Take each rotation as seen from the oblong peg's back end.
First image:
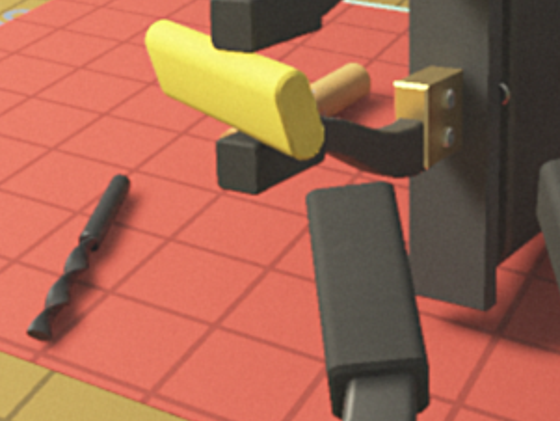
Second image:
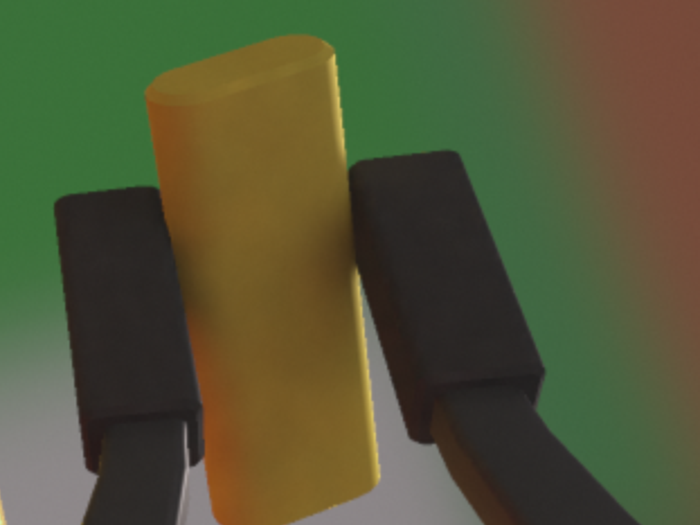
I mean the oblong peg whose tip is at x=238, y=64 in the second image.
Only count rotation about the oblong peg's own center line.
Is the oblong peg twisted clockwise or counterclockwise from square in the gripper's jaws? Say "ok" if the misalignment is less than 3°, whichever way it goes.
clockwise
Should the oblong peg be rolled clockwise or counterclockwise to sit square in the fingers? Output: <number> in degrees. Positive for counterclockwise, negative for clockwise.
19
